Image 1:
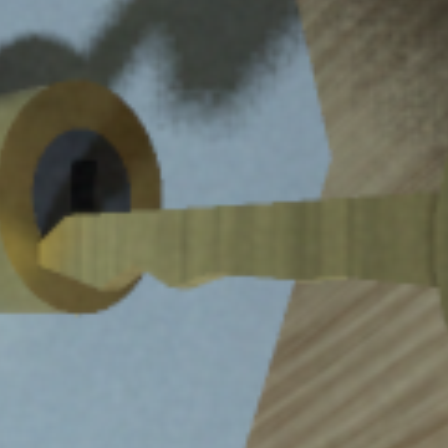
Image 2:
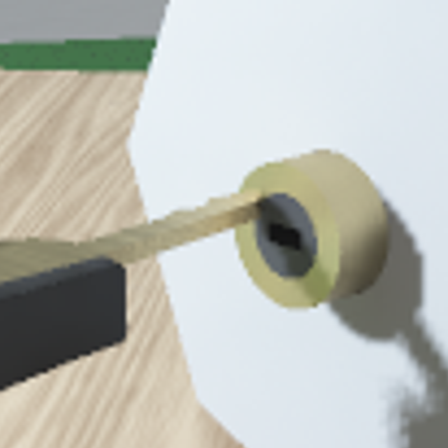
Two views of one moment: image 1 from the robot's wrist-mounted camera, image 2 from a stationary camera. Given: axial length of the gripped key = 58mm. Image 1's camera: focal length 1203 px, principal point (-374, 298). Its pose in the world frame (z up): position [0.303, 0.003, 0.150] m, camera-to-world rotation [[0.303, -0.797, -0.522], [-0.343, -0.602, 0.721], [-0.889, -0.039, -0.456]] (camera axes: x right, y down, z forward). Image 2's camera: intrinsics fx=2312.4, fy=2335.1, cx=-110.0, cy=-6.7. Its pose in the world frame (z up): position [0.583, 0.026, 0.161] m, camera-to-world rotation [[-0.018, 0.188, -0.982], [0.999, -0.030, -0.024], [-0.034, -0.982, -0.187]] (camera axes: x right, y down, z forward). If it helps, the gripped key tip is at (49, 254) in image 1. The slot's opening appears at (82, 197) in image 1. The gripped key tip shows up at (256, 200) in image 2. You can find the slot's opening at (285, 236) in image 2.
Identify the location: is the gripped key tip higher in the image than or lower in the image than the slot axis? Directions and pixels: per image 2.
Higher
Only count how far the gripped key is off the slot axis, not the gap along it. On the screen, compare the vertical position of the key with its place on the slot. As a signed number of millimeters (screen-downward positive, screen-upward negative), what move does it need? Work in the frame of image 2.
+5.8 mm
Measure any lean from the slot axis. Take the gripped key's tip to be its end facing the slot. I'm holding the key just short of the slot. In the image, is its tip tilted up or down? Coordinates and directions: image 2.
Up
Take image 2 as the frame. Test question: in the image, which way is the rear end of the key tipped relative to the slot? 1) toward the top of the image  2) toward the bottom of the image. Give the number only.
2
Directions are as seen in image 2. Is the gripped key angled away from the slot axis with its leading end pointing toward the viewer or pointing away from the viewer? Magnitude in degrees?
1 degree toward
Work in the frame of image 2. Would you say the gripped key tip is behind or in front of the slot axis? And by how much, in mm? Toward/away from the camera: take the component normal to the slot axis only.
3.5 mm behind
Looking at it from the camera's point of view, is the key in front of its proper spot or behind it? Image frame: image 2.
behind
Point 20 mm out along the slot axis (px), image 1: (293, 178)
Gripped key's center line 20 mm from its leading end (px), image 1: (268, 247)
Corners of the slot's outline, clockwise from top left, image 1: (71, 158), (96, 161), (93, 236), (69, 233)
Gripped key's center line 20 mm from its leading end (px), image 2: (153, 236)
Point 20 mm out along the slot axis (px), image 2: (181, 265)
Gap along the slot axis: 0.2 mm
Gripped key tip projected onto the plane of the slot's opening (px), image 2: (258, 200)
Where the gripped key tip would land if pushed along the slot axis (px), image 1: (47, 255)
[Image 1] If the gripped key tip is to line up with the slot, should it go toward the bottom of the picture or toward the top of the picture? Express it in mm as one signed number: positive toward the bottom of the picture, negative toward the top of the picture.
-4.9
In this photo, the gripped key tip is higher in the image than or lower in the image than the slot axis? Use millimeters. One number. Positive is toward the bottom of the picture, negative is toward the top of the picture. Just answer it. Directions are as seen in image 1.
4.9
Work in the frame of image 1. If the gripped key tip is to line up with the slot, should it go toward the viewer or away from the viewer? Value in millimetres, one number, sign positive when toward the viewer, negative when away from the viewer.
-4.6
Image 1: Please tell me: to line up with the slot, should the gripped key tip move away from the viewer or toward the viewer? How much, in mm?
4.6 mm away
